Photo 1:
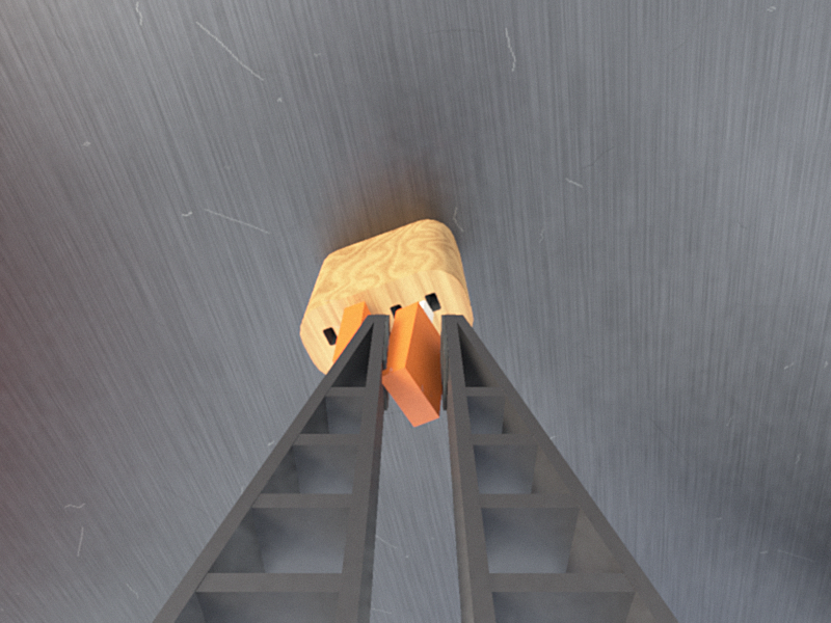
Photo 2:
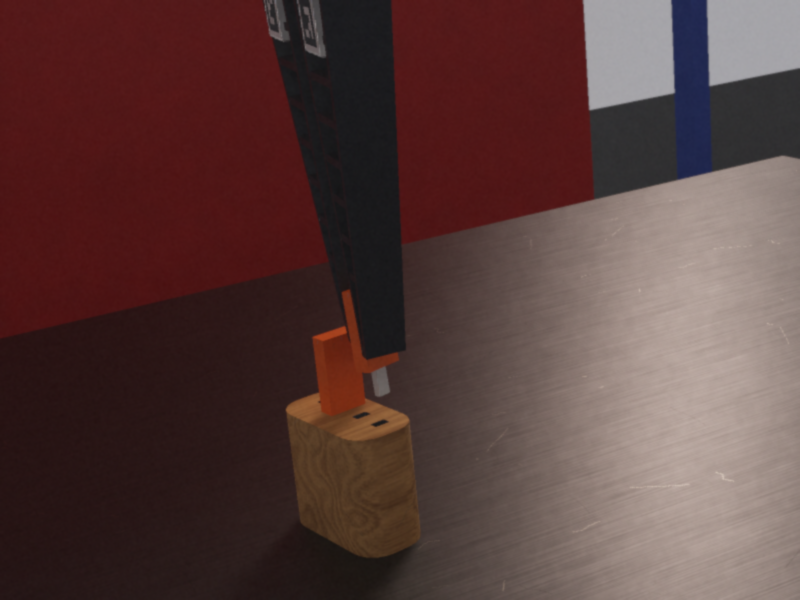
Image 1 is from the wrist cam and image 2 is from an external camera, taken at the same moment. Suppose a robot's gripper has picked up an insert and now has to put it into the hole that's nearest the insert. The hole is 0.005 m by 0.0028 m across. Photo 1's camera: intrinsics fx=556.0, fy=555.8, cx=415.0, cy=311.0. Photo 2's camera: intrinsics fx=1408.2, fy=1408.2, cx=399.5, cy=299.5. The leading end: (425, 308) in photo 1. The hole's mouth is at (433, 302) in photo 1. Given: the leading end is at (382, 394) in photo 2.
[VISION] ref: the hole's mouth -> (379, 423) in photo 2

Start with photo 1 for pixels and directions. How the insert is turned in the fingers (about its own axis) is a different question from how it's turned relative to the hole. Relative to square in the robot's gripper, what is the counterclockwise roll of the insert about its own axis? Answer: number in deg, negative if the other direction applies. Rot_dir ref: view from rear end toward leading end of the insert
+30

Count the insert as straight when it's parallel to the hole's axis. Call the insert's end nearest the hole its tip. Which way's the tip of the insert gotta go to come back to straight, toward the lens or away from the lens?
Away

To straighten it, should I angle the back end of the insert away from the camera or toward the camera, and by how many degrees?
Toward the camera, 2 degrees

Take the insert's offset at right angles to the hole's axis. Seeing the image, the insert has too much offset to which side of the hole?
The left

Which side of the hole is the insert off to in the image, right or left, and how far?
Left, 1.9 mm

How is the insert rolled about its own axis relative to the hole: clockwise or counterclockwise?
Counterclockwise

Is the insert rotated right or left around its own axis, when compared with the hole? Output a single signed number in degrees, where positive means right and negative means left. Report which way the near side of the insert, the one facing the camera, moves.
-10

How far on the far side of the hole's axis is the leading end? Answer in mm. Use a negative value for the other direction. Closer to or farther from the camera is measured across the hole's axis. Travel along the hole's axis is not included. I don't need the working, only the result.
-2.5

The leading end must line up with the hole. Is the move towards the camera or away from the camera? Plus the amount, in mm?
Away, 2.5 mm
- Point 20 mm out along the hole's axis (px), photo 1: (436, 344)
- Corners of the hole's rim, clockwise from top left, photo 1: (424, 295), (435, 292), (441, 308), (431, 312)
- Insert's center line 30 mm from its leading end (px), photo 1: (411, 388)
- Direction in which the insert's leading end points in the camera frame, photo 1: [0.10, -0.50, 0.86]
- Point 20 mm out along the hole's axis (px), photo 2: (372, 359)
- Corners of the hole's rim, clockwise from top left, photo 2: (370, 424), (383, 419), (389, 421), (375, 427)
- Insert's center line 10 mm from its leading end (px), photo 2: (377, 361)
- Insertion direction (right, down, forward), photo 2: [0.09, 0.95, 0.31]
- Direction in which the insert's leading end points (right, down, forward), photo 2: [0.17, 0.96, 0.21]
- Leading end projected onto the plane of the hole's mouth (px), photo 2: (385, 419)
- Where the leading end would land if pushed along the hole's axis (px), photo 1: (424, 293)
